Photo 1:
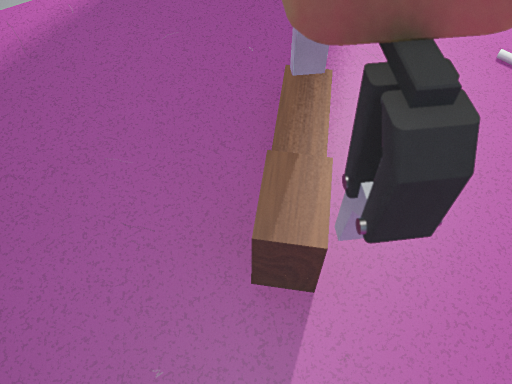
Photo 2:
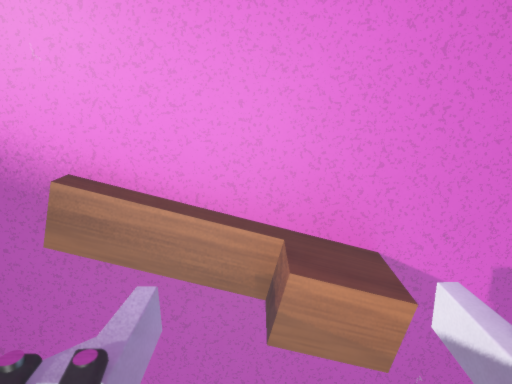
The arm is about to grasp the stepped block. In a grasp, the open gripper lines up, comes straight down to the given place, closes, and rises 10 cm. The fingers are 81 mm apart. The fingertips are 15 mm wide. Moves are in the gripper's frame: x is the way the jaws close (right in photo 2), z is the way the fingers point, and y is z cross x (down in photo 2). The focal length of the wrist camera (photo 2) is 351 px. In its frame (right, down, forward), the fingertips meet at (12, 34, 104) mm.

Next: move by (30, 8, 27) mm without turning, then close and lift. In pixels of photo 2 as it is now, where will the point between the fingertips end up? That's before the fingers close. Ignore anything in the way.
(369, 282)

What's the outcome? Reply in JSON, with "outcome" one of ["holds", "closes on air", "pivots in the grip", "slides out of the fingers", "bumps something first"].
{"outcome": "holds"}
